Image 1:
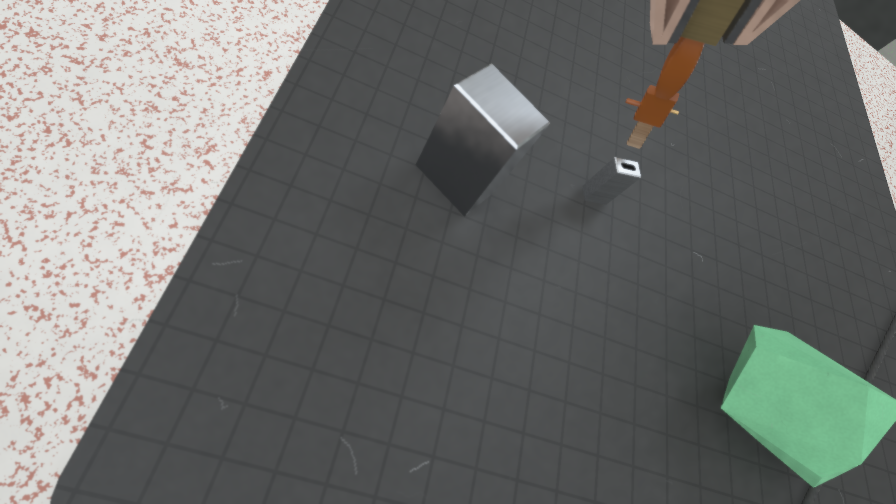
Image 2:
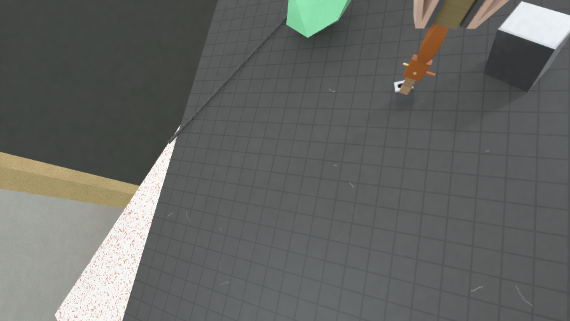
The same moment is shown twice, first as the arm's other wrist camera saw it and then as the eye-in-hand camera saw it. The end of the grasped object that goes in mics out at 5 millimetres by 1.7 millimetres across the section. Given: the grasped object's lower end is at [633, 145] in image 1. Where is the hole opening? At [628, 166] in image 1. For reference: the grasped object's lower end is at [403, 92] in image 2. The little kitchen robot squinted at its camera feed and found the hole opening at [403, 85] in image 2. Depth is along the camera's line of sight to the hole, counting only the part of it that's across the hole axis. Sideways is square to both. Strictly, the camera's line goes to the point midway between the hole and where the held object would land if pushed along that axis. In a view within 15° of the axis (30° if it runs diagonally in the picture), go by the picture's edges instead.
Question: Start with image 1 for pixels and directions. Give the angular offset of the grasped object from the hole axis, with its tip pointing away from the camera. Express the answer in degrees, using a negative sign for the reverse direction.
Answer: 18
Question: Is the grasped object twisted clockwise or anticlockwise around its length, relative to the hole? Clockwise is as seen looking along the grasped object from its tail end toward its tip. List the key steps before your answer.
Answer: Across its tip, its midline runs from [626, 142] to [640, 147]
Matched to the hole, that would run from [626, 145] to [641, 144]
So it's rolled about 23° clockwise
Answer: clockwise
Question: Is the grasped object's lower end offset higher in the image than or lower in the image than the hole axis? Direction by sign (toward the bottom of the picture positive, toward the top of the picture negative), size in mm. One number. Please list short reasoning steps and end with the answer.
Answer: Tip at [633, 145], hole at [628, 166]
Gap along the axis ≈ 3.7 mm
Pushed straight in, it lands at [626, 151]
Its miss has a component of 13.0 px toward the top of the picture
Scale that way ≈ 2.88 px/mm
Offset = 13.0 / 2.88 = 4.5 mm
Answer: -4.5
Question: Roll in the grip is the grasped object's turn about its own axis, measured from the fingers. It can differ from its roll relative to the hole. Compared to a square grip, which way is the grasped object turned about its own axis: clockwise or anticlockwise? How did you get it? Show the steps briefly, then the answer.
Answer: Across its tip, its midline runs from [626, 142] to [640, 147]
Square in the fingers, that would run from [626, 144] to [641, 145]
So it's rolled about 21° clockwise
Answer: clockwise
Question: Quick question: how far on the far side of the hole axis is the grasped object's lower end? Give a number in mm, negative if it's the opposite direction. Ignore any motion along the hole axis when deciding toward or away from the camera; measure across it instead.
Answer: 5.0
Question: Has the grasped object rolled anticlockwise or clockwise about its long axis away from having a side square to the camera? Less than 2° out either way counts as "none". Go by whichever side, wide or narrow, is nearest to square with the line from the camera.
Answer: anticlockwise
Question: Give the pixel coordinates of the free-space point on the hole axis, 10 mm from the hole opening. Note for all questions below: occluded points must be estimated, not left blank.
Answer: [648, 149]
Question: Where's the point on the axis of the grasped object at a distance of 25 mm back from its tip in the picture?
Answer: [661, 96]
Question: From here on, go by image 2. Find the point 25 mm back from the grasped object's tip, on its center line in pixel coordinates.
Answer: [420, 61]
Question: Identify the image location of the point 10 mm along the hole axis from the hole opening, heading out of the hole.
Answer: [402, 75]
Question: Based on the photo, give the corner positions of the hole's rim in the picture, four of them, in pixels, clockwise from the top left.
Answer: [397, 84], [408, 82], [408, 85], [398, 87]
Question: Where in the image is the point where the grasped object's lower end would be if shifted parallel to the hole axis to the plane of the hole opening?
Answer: [403, 95]
